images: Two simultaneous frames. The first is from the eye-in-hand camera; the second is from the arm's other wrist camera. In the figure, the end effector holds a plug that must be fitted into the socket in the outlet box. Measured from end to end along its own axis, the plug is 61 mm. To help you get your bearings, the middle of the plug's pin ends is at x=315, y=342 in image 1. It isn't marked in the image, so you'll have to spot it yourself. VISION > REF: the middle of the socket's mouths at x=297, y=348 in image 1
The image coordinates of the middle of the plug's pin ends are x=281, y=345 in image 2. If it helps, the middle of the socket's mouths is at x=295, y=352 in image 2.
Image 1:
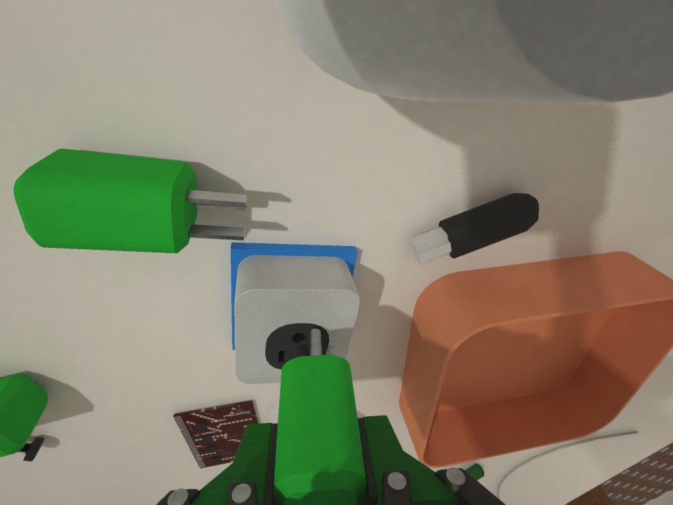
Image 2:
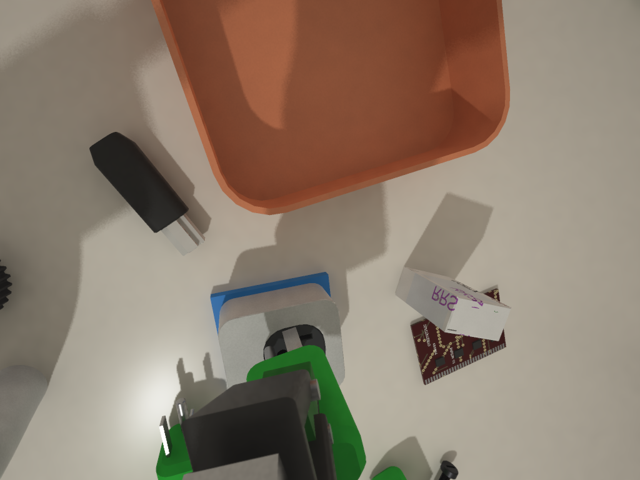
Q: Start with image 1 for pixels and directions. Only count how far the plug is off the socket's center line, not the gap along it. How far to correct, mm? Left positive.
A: 7.7 mm
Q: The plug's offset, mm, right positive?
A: 7.7 mm
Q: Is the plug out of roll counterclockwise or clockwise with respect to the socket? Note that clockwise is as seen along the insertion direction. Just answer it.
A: Counterclockwise
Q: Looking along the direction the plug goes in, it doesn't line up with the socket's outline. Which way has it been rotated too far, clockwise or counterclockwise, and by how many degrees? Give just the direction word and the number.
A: counterclockwise 8
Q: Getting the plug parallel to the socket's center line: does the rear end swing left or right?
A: Right
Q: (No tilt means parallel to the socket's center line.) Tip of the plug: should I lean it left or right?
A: Left.
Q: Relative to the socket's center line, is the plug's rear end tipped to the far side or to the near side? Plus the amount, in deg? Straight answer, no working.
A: 2° to the near side
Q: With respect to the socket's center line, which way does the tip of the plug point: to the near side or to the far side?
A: Far side
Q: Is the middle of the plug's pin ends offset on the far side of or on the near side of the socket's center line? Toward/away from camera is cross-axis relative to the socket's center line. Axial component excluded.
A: Near side
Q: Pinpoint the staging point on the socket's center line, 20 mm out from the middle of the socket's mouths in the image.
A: x=302, y=388
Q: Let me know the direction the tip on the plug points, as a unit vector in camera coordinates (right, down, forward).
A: [-0.07, -0.54, 0.84]
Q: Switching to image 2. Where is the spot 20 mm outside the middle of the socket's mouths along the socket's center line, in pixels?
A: x=304, y=378
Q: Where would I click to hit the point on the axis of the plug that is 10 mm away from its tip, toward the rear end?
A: x=285, y=359
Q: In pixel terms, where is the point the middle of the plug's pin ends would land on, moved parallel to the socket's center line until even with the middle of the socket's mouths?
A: x=280, y=342
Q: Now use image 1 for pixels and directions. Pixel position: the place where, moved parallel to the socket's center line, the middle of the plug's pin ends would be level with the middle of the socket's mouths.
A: x=314, y=337
